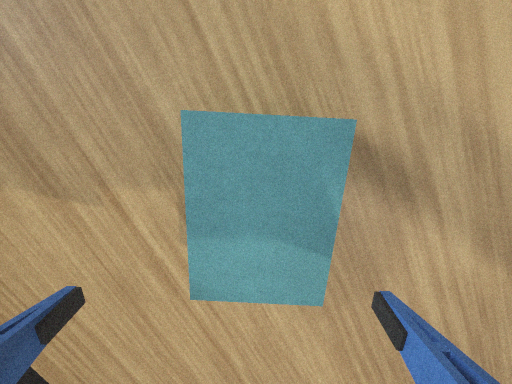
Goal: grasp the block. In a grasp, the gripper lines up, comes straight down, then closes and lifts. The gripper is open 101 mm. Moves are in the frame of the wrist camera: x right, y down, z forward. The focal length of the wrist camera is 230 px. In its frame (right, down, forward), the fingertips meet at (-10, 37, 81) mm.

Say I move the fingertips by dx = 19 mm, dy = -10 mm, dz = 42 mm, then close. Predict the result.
It's held firmly, and lifts cleanly.

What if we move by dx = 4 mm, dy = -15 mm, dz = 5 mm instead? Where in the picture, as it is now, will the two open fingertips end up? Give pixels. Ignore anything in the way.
(103, 249) and (375, 253)

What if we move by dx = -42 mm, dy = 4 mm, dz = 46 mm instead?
(69, 264) and (253, 267)

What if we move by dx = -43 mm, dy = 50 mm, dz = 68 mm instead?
(96, 324) and (252, 327)

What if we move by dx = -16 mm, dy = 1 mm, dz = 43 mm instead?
(114, 260) and (302, 262)

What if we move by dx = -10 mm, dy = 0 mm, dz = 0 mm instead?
(57, 294) and (344, 299)
